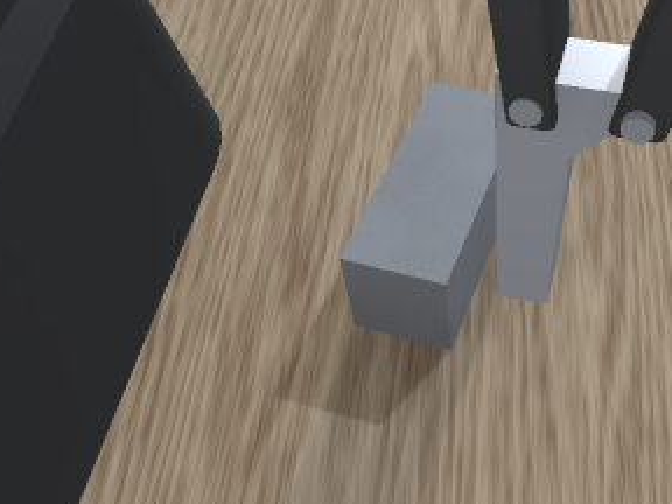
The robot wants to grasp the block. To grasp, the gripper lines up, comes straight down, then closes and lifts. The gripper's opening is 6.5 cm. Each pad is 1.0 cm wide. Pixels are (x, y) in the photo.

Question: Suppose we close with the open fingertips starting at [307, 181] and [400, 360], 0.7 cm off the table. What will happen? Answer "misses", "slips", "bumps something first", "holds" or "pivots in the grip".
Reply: slips
